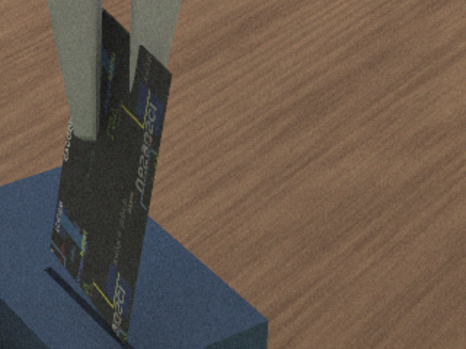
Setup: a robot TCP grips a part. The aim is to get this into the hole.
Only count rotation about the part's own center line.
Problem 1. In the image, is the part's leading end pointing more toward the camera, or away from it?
Away

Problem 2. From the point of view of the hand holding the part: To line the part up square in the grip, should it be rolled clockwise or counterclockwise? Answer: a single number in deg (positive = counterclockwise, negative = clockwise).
-29

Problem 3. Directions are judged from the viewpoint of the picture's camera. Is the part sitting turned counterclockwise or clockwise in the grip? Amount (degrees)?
Counterclockwise, 29 degrees

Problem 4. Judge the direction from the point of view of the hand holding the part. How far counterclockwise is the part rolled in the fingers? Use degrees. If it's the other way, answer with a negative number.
29

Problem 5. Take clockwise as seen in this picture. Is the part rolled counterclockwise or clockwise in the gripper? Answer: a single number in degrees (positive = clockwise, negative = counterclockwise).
-29
